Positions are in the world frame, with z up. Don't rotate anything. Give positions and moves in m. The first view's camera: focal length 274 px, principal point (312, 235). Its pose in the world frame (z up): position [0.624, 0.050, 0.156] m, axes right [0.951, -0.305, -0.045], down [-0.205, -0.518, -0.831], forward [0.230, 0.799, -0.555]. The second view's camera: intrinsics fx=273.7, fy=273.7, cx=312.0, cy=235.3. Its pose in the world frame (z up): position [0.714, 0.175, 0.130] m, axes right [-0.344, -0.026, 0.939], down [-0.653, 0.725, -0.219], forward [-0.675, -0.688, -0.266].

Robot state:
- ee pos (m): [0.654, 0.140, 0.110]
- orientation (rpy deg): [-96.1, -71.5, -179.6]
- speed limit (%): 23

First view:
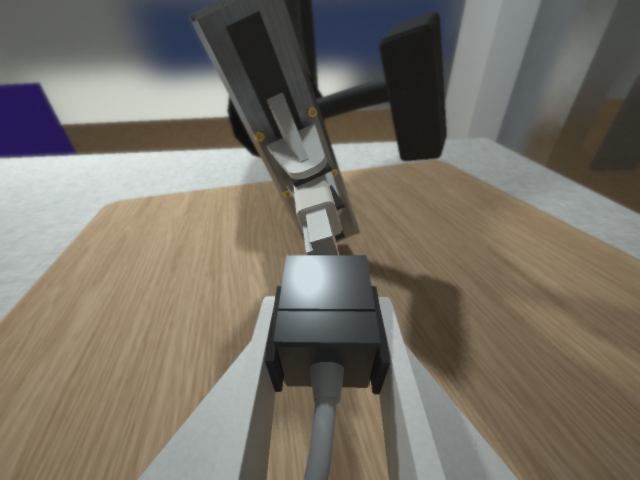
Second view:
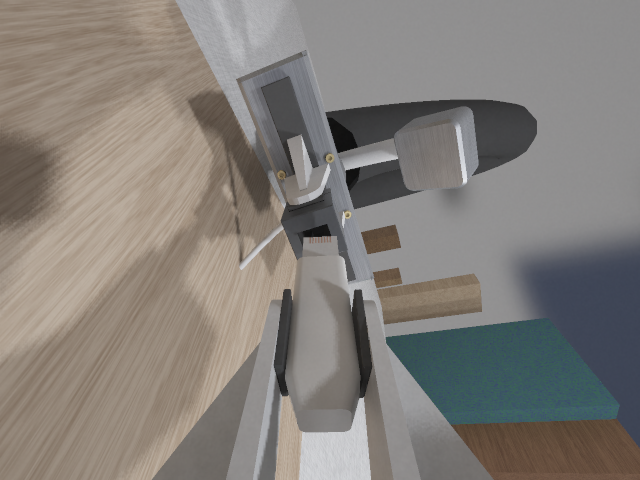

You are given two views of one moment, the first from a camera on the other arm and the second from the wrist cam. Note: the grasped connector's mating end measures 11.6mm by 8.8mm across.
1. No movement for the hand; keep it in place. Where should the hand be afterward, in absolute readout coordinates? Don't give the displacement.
[0.654, 0.140, 0.110]
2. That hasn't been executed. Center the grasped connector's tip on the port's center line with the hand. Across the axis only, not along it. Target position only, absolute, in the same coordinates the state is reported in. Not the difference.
[0.654, 0.140, 0.108]
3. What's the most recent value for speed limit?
23%
